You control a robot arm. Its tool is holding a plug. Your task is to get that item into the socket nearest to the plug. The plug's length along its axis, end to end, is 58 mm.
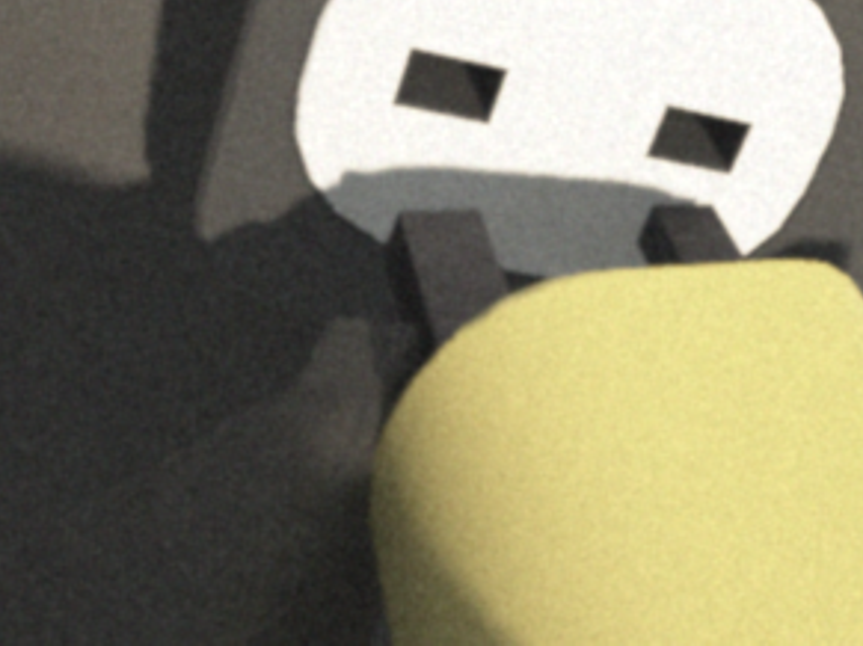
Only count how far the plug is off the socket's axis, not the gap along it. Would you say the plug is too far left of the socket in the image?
Yes
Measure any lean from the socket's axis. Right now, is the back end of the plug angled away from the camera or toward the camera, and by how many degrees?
Away from the camera, 5 degrees
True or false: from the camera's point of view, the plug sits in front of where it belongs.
False
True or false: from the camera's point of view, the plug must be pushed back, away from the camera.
False
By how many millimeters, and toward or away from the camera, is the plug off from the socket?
5.9 mm away from the camera.
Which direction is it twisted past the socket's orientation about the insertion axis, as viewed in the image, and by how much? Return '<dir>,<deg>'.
clockwise,3
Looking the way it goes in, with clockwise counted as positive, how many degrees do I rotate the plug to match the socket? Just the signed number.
-3
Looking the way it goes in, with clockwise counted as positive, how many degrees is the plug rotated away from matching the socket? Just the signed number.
+3
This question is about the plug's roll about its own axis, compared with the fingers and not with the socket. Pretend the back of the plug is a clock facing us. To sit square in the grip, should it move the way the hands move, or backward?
It should move backward, 23°.
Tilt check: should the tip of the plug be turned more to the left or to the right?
right
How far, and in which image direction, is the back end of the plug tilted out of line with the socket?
19° to the right
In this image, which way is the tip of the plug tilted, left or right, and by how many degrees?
Left, 19 degrees
